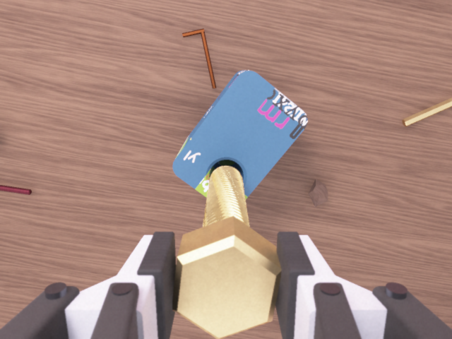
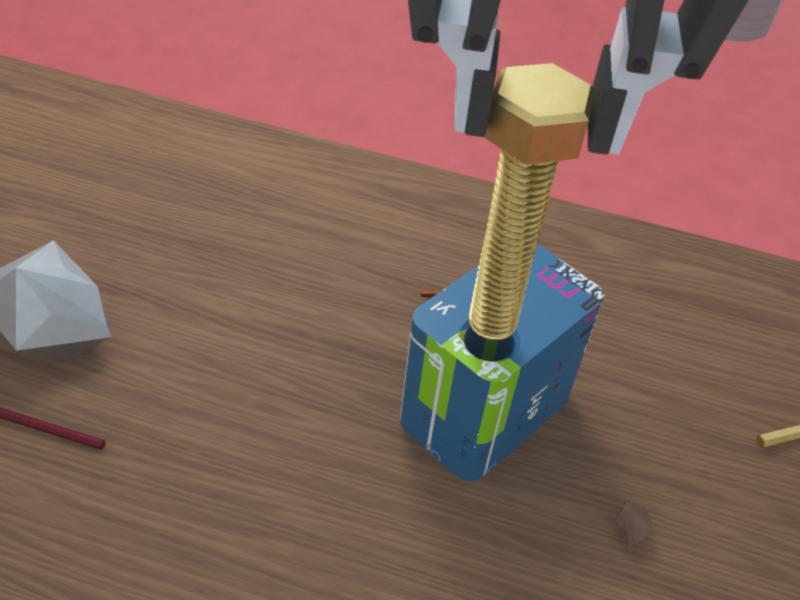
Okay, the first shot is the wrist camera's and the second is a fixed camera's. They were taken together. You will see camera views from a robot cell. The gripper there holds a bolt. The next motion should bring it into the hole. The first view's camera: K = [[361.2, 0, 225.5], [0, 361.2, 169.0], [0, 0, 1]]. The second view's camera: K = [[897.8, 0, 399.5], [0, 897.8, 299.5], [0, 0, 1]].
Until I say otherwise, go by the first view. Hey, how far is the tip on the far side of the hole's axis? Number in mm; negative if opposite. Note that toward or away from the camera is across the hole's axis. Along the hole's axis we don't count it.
0
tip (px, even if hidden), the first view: [225, 181]
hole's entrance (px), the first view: [226, 177]
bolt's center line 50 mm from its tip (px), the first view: [225, 213]
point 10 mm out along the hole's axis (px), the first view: [226, 182]
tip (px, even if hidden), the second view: [492, 322]
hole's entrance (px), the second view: [489, 338]
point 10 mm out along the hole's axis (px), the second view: [493, 322]
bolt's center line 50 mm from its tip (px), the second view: [512, 232]
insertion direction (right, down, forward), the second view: [-0.07, 0.68, 0.73]
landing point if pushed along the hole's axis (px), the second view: [489, 337]
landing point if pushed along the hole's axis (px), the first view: [225, 176]
